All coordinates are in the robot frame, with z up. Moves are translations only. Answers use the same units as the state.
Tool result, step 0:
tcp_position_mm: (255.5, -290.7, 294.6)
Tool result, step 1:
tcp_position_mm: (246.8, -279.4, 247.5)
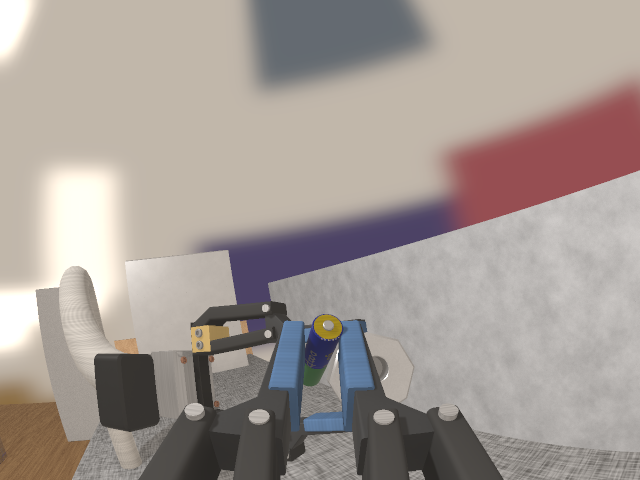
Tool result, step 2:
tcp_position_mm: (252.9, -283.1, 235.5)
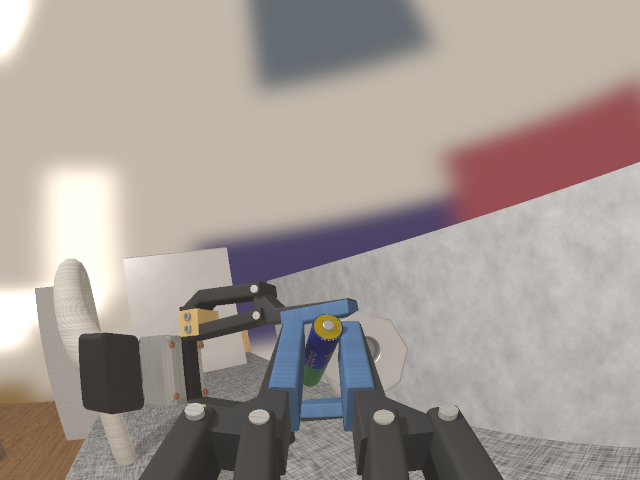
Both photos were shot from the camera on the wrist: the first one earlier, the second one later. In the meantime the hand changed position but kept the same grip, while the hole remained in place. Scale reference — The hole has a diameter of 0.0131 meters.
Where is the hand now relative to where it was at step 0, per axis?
(-2.6, 7.6, -59.1)
